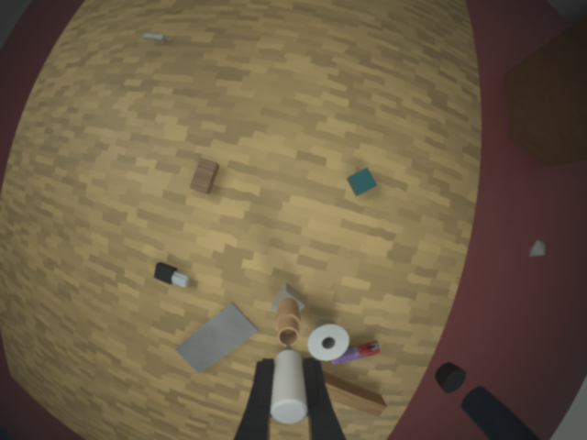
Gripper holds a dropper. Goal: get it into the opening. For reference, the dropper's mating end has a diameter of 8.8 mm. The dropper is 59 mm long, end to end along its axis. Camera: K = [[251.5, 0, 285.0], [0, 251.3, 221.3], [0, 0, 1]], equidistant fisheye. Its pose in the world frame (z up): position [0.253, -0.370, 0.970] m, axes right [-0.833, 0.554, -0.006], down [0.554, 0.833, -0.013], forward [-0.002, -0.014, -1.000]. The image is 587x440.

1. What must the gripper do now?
It's lined up and straight, so push it straight in.

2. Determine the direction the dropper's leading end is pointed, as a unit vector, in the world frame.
[0.00, 0.00, -1.00]

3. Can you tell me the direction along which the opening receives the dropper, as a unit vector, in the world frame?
[0.00, 0.00, -1.00]

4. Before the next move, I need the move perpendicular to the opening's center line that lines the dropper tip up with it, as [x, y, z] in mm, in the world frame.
[-0.1, -0.2, 0.0]

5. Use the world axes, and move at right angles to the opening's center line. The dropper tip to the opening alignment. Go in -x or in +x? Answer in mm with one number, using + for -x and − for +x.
0.1
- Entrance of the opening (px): (288, 337)
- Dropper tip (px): (288, 345)
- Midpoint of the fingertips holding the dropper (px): (288, 365)
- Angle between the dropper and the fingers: 25°
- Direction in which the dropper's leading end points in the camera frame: [0.01, 0.01, 1.00]
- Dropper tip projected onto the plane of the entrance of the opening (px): (288, 337)
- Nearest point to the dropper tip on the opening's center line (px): (288, 344)
